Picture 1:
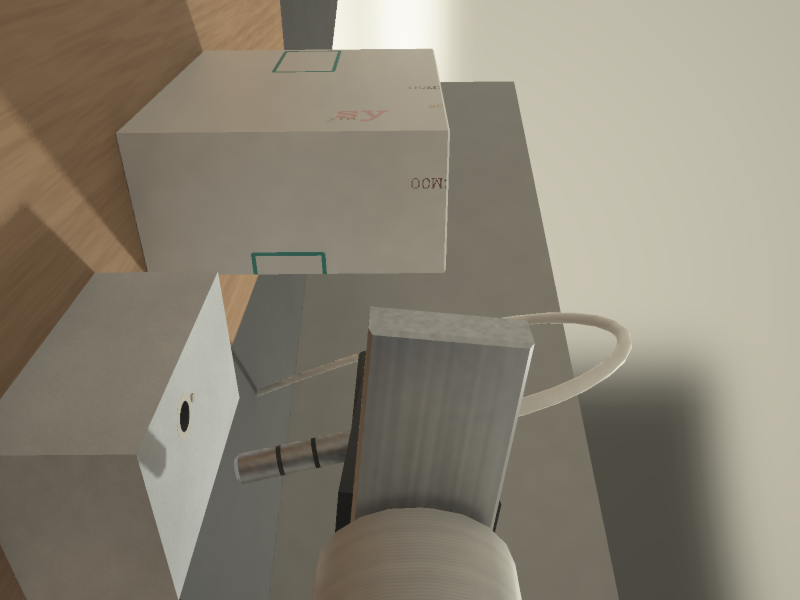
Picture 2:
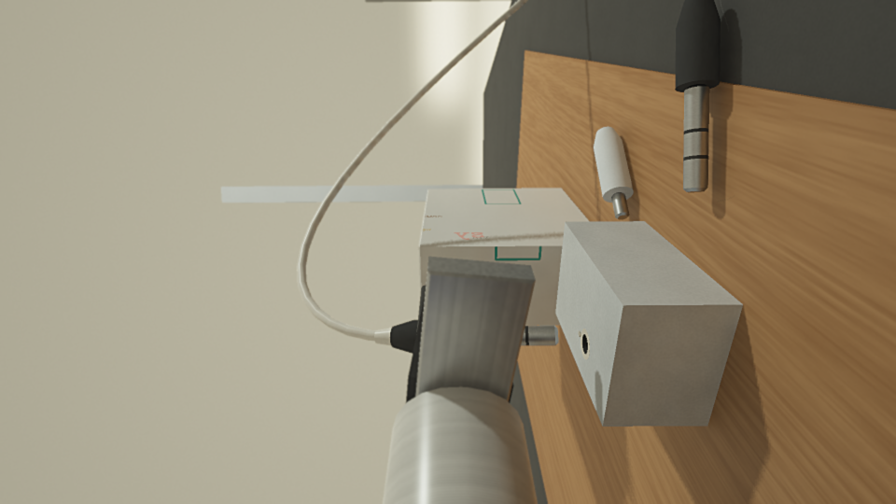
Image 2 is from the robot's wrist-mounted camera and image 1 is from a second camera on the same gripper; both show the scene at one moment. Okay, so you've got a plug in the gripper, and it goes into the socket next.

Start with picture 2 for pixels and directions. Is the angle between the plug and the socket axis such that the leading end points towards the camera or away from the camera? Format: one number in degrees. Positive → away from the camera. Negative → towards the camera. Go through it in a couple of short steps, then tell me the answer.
If it were straight, the plug would be seen about 77° from end-on
It's seen about 89° from end-on
Its rear end leans 89 - 77 = 12° away from the camera, so its leading end points towards the camera
Answer: -12
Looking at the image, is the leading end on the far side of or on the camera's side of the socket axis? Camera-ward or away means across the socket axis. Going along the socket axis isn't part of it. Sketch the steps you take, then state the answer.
Picture 2: leading end at (558, 335), socket at (585, 344)
Picture 1: leading end at (236, 470), socket at (184, 416)
Let g be the gap along the axis, d the offset away from picture 2's camera, and s the offset downward in picture 2
s ≈ -2.8 mm
In picture 2 it looks 7.9 mm out along the axis: 0.96 g + 0.28 d = 7.9
In picture 1 it looks 11.3 mm across the axis (down is positive): -0.97 d - 0.24 s = 11.3
Solving: g = 11.4 mm, d = -11.0 mm
Answer: Camera's side
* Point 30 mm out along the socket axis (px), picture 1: (324, 415)
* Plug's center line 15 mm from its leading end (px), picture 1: (306, 454)
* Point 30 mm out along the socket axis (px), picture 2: (495, 344)
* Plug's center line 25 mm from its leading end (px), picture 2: (479, 336)
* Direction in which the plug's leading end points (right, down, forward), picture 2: [0.98, -0.05, -0.21]
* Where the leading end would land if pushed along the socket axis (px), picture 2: (594, 335)
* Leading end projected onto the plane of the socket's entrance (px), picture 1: (182, 470)
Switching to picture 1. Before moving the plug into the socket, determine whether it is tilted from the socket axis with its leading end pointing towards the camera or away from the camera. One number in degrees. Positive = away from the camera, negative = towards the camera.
-2
